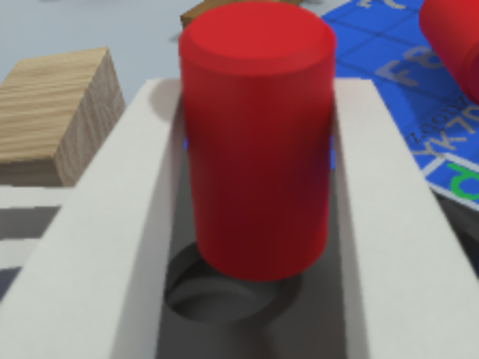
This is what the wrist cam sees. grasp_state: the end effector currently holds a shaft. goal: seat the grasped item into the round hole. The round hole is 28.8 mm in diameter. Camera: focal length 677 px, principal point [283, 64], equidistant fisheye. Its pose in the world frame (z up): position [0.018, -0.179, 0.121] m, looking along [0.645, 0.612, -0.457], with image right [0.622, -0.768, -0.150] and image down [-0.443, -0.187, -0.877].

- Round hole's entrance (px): [223, 274]
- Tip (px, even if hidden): [261, 241]
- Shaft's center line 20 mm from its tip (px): [259, 165]
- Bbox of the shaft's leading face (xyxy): [206, 206, 317, 280]
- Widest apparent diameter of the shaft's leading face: 110 px
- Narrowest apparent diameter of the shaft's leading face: 74 px
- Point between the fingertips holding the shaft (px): [259, 94]
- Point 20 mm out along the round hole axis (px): [203, 206]
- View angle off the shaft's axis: 47 degrees
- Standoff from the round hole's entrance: 9 mm
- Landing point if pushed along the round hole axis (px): [268, 269]
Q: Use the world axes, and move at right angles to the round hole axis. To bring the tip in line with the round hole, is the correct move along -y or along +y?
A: +y
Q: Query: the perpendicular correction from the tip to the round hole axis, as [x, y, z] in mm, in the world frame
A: [-6.6, 7.5, 0.0]
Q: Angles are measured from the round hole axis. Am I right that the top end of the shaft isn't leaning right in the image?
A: No
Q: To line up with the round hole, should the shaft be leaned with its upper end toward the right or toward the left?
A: Its upper end should be leaned toward the left.
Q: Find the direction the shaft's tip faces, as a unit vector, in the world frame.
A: [-0.09, 0.12, -0.99]
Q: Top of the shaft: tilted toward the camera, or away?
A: Toward
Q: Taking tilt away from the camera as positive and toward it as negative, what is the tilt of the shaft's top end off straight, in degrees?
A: -2°
